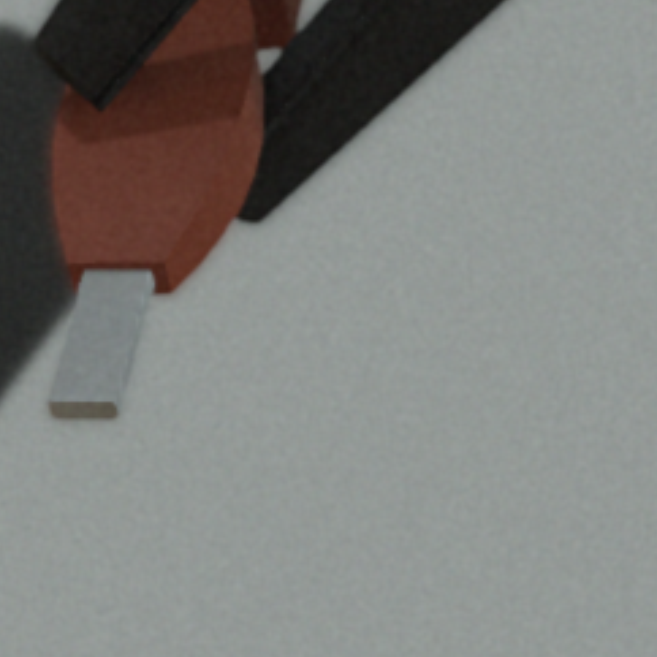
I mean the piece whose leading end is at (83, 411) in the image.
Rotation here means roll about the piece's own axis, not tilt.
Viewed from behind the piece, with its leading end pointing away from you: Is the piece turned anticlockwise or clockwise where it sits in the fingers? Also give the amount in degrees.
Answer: 31° anticlockwise

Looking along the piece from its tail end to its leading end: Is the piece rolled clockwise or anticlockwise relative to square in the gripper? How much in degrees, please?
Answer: 31° anticlockwise
